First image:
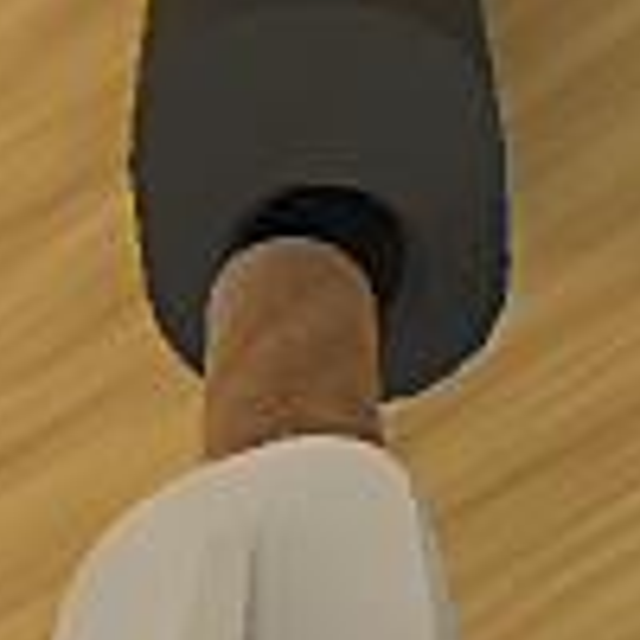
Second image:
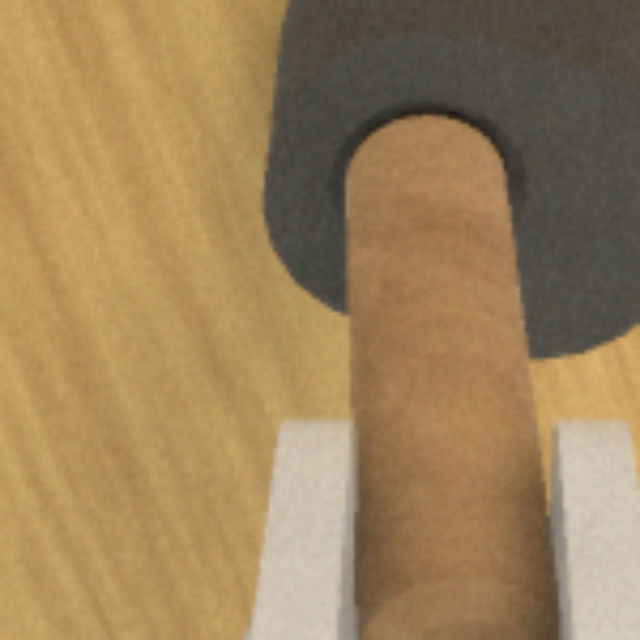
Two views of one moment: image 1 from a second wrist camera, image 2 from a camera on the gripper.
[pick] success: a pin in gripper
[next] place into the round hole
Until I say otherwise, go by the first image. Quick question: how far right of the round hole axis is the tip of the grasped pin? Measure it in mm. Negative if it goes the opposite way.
-2.6
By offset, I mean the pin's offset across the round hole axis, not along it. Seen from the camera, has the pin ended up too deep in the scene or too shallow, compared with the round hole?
Too deep
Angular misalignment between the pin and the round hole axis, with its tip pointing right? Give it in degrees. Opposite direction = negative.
0
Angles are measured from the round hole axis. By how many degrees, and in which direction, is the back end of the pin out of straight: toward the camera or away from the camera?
2°, toward the camera
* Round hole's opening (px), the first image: (325, 267)
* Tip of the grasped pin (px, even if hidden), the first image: (291, 300)
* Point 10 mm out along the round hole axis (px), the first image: (326, 336)
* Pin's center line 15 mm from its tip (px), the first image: (292, 401)
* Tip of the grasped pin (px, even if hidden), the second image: (424, 173)
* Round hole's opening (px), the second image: (428, 187)
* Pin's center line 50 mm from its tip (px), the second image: (457, 601)
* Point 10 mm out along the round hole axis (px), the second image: (428, 254)
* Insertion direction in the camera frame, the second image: [0.00, -0.49, 0.87]
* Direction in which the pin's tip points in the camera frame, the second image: [-0.03, -0.50, 0.86]
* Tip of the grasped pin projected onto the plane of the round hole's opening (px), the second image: (424, 156)
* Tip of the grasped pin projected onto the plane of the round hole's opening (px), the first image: (292, 282)
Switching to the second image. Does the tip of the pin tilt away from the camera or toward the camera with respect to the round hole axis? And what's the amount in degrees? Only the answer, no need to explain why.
Toward, 1 degree
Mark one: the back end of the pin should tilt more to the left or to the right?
left
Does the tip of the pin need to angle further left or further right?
Further right
